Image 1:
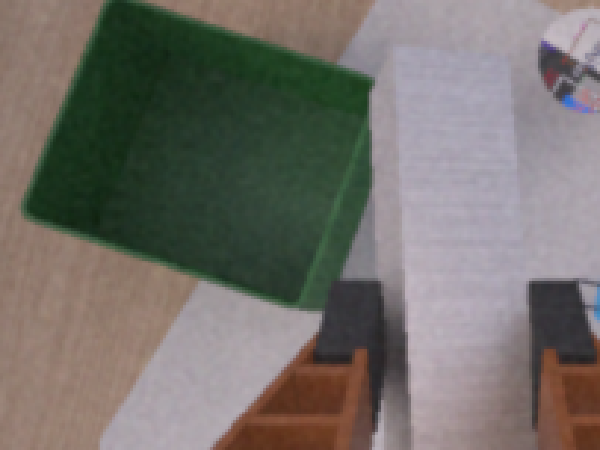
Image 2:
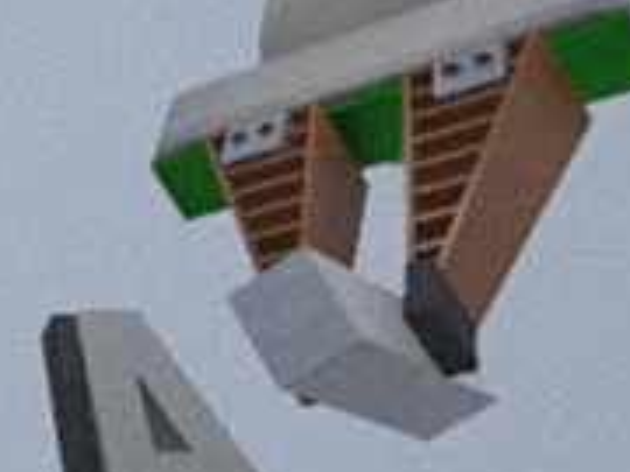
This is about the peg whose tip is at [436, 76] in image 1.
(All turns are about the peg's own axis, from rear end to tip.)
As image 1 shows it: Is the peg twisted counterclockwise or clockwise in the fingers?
clockwise
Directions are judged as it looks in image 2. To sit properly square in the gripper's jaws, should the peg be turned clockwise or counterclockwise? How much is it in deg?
17.6 degrees clockwise
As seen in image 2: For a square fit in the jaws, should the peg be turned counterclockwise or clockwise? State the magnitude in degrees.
17.6 degrees clockwise
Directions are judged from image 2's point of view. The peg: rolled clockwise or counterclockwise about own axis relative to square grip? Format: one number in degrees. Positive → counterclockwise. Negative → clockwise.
17.6
